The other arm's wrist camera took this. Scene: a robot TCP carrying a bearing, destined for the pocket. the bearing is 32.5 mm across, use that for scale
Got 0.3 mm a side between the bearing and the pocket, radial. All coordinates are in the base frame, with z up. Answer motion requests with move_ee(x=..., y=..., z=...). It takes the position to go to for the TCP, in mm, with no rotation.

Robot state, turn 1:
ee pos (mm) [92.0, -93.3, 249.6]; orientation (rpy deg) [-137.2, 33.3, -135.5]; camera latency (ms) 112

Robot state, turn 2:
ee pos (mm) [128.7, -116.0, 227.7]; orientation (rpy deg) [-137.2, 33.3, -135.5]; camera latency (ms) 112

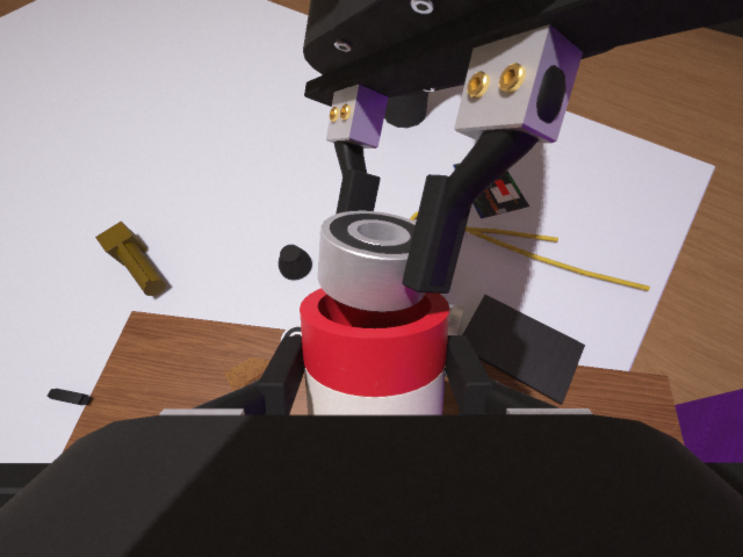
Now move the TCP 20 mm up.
move_ee(x=128.7, y=-116.0, z=247.7)

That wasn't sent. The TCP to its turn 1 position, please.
move_ee(x=92.0, y=-93.3, z=249.6)
